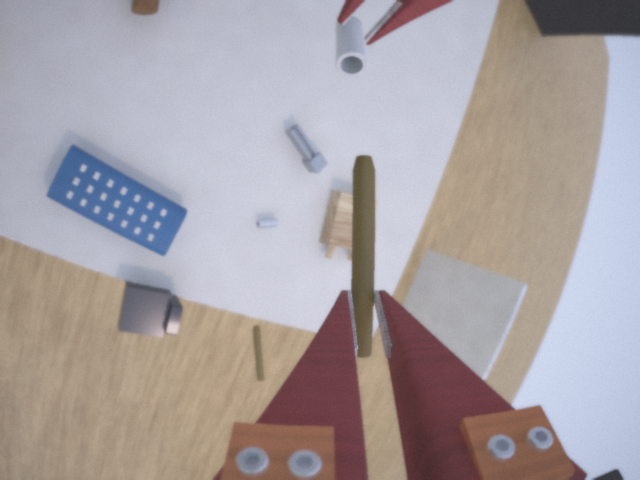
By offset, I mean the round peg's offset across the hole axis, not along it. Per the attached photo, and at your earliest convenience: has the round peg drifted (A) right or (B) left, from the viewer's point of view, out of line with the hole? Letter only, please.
A
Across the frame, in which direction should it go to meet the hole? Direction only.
left
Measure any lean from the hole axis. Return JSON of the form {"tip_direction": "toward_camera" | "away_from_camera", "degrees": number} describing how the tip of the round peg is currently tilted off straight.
{"tip_direction": "toward_camera", "degrees": 25}
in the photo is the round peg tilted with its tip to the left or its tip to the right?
right
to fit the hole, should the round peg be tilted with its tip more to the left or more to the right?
left
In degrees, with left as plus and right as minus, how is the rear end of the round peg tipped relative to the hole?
+2°
